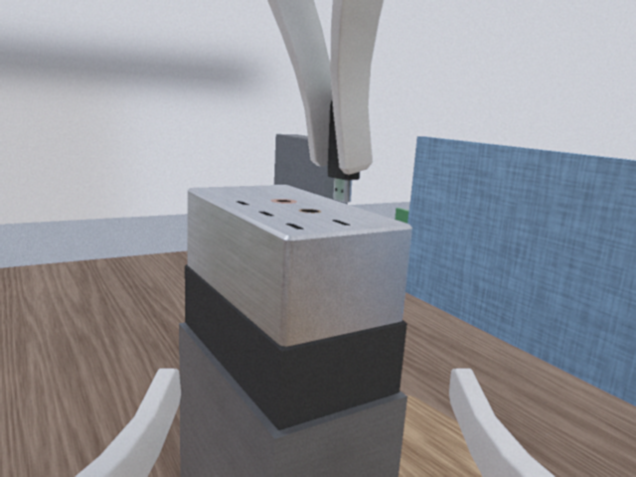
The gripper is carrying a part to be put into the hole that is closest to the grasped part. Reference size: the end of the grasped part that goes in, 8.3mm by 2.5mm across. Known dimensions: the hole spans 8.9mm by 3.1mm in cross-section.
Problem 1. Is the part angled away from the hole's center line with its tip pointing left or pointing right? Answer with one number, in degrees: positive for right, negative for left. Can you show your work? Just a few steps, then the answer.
Tip at [342, 200]
10 mm back along its center line: [343, 168]
If it were straight, that would be at [344, 168]
The difference has a component of 0.8 px left
At about 3.25 px/mm, that's 0.8 / 3.25 = 0.2 mm
Its upper end leans asin(0.2 / 10) = 1° that way, so its tip points right
Answer: +1
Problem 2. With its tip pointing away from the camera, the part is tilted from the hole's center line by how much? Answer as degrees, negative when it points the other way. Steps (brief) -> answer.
If it were straight, the part would be seen about 80° from end-on
It's seen about 82° from end-on
Its upper end leans 82 - 80 = 2° away from the camera, so its tip points towards the camera
Answer: -2
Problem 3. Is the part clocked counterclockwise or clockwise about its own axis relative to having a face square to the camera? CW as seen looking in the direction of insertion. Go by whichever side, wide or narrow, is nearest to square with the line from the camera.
Counterclockwise
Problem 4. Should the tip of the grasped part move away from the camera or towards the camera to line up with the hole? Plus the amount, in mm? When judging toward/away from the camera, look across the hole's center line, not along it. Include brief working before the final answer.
Tip at [342, 200], hole at [340, 222]
Gap along the axis ≈ 8.2 mm
Pushed straight in, it lands at [340, 226]
Its miss has a component of 3.6 px towards the camera
Scale that way ≈ 0.67 px/mm
Offset = 3.6 / 0.67 = 5.4 mm
Answer: 5.4 mm away
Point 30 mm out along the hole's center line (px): [347, 129]
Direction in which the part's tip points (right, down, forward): [-0.03, 0.98, 0.21]
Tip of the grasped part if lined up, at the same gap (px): [342, 197]
